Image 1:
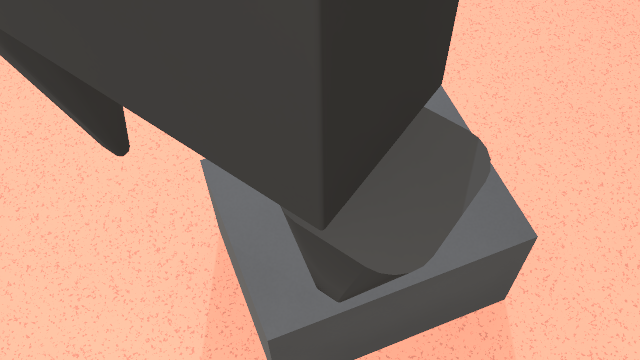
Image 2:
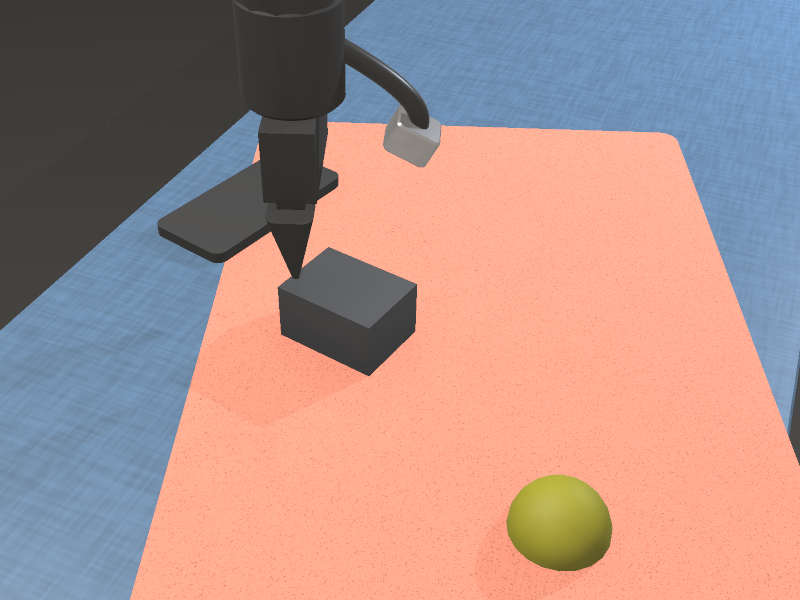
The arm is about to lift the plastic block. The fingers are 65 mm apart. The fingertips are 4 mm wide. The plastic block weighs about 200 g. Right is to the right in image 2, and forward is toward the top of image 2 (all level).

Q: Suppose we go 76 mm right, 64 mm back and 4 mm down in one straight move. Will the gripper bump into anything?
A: No.
